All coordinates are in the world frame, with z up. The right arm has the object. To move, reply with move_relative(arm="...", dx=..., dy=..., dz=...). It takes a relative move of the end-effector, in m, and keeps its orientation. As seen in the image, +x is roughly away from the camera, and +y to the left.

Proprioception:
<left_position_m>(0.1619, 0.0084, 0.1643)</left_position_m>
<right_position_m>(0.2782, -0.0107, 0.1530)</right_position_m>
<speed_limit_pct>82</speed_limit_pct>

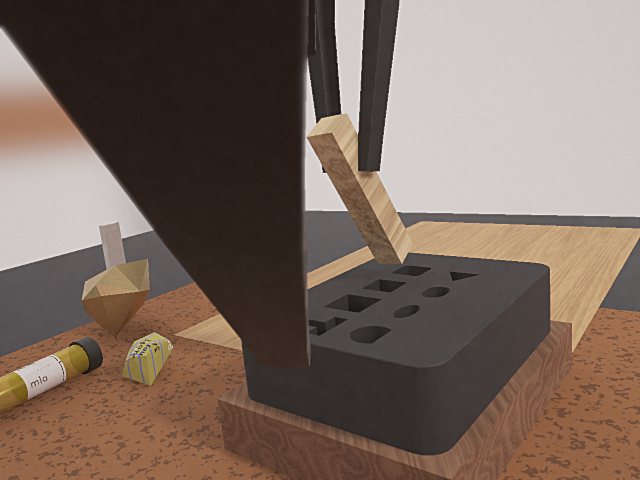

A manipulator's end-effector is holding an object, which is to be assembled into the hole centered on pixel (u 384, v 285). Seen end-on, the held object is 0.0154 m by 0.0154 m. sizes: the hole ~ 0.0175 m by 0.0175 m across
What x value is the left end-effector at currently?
0.1619
